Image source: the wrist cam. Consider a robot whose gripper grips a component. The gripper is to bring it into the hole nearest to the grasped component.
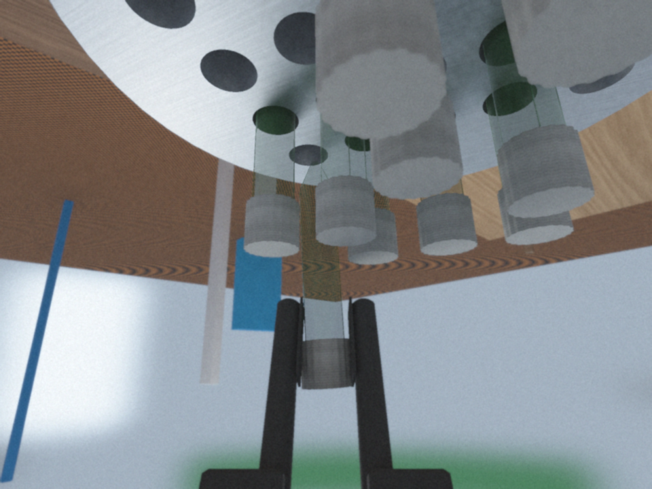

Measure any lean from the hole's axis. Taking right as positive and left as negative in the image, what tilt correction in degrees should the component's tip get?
2°
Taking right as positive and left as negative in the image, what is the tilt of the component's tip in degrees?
-2°
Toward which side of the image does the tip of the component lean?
Left
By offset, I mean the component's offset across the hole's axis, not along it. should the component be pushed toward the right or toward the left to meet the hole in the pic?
toward the left
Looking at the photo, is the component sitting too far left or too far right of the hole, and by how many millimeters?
Too far right, 2 mm
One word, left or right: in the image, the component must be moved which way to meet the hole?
left
